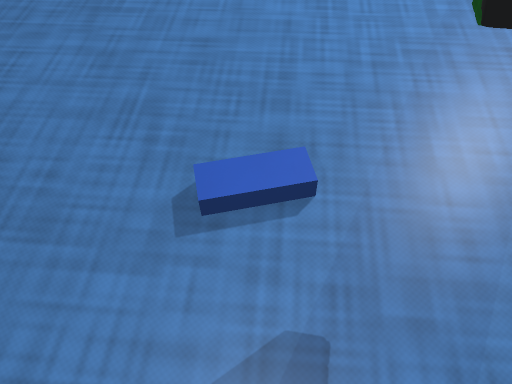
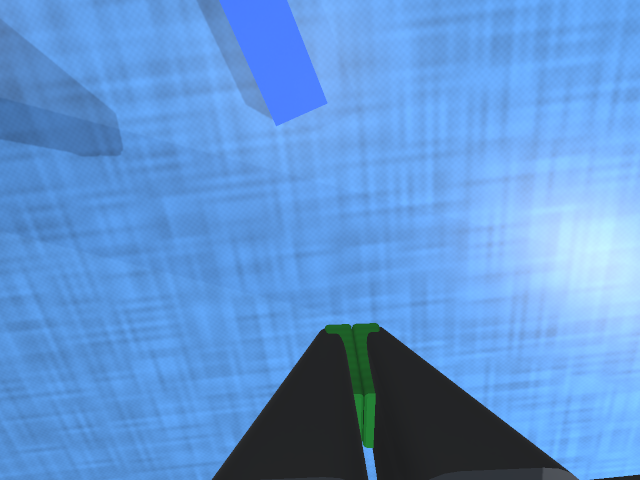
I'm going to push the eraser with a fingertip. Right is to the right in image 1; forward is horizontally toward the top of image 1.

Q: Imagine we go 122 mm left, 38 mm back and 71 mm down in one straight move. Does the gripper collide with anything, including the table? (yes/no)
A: no
